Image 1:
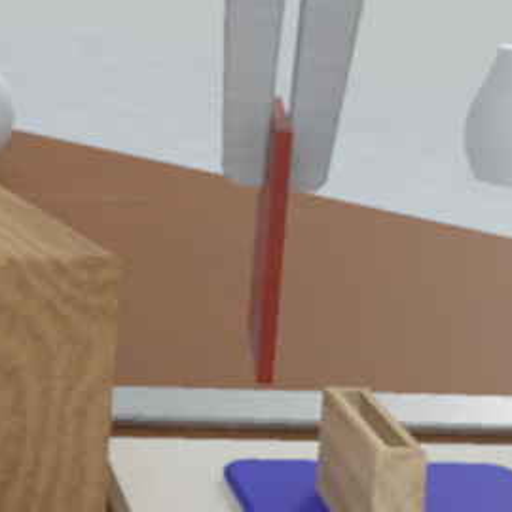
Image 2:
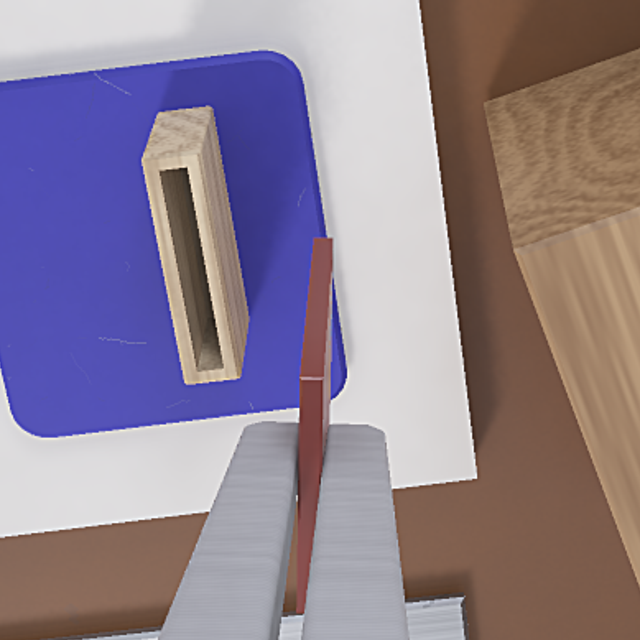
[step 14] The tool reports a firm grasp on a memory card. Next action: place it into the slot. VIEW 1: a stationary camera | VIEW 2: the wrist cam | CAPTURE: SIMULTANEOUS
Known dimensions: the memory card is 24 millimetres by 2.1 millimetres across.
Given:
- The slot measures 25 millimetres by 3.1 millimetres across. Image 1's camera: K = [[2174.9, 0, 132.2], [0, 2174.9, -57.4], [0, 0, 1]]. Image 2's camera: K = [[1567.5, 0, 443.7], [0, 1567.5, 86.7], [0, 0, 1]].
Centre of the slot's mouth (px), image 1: (372, 417)
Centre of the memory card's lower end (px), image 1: (259, 355)
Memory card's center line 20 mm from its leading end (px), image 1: (271, 204)
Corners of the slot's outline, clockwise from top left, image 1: (337, 390), (360, 390), (411, 447), (386, 447)
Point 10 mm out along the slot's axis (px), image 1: (378, 339)
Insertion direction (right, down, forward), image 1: [-0.06, 1.00, 0.06]
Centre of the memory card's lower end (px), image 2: (321, 339)
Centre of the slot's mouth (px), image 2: (192, 272)
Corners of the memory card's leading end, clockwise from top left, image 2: (313, 236), (333, 237), (329, 437), (310, 436)
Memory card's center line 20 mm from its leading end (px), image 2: (314, 431)
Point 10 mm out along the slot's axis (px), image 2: (182, 315)
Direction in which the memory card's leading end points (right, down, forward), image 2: [-0.04, -0.29, 0.95]
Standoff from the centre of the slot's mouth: 0.57 cm
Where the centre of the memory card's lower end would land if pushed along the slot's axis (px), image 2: (323, 314)
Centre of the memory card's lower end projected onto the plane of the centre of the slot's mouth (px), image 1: (256, 399)

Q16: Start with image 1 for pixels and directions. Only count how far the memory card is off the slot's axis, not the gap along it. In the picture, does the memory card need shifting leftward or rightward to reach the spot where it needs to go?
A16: It needs shifting rightward.

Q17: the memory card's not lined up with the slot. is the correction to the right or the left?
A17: to the right

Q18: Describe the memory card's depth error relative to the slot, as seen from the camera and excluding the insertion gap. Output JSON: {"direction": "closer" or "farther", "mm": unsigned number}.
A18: {"direction": "farther", "mm": 3.6}

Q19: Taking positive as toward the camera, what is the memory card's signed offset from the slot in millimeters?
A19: -3.6 mm

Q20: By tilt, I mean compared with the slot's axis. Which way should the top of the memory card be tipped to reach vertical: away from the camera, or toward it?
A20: away

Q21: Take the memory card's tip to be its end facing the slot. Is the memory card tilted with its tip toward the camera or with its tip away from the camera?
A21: It's tilted 3° with its tip away from the camera.

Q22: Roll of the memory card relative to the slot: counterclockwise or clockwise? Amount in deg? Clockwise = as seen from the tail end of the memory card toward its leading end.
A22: 9 deg clockwise

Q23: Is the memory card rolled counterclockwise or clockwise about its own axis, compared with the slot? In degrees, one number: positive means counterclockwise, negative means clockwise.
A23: -9

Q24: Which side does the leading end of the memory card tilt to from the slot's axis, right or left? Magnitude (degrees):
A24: 1 deg left

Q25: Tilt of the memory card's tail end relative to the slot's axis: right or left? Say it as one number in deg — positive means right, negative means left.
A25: 1

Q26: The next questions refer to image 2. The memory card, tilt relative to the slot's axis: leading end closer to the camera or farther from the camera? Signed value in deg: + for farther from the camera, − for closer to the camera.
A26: 3

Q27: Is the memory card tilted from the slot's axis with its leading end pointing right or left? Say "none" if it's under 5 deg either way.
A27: none
